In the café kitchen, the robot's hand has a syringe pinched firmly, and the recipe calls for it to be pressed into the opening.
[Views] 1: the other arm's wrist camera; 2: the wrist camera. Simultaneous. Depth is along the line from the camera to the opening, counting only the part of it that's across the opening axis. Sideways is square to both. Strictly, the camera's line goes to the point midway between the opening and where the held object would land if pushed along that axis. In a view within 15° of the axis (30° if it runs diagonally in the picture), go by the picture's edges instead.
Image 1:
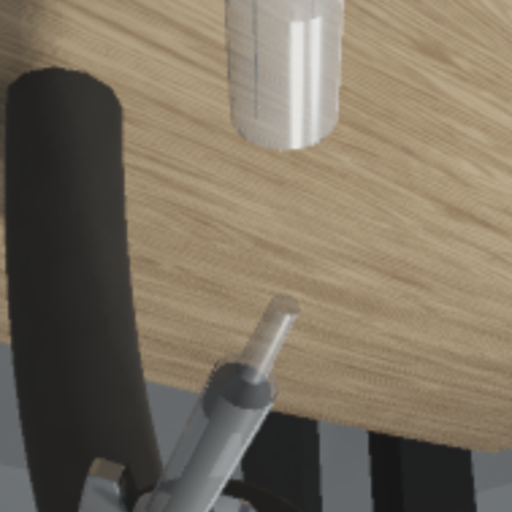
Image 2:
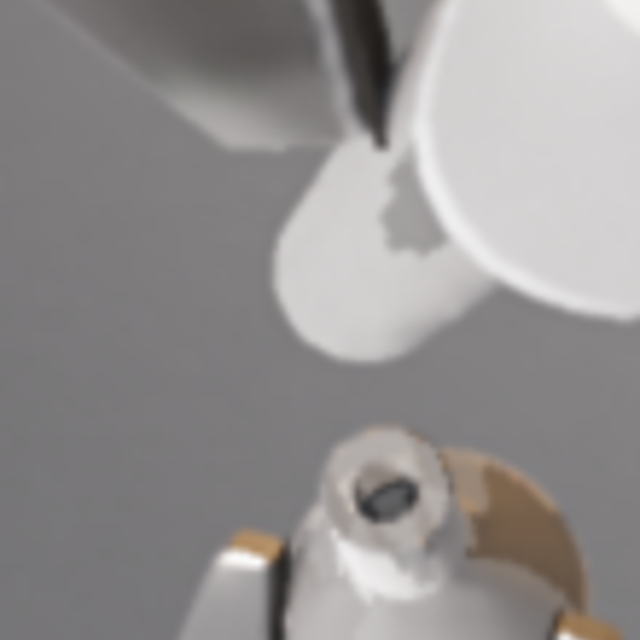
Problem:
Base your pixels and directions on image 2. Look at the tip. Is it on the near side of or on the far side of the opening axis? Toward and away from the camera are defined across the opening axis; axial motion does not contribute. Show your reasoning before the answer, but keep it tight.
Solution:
Image 2: tip at (322, 315), opening at (385, 490)
Image 1: tip at (285, 304), opening at (283, 114)
Let g be the gap along the axis, d the offset away from image 2's camera, and s the offset to the right in image 2
s ≈ 0.9 mm
In image 2 it looks 13.3 mm out along the axis: 0.3 g + 0.95 d - 0.01 s = 13.3
In image 1 it looks 27.7 mm out along the axis: 0.74 g - 0.52 d - 0.42 s = 27.7
Solving: g = 39.1 mm, d = 1.7 mm
=> far side
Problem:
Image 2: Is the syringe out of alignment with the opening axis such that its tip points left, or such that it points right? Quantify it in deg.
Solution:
left, 11°
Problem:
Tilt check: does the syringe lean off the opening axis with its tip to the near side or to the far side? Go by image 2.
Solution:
far side
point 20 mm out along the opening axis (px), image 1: (283, 230)
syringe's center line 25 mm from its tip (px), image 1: (234, 401)
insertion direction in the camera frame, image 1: [0.00, -0.70, -0.71]
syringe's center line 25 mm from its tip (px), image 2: (383, 253)
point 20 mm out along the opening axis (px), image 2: (355, 421)
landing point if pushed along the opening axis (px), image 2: (387, 470)
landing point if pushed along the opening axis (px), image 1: (286, 104)
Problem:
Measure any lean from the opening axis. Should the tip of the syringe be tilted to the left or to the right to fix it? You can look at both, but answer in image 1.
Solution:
The tip should be tilted to the left.
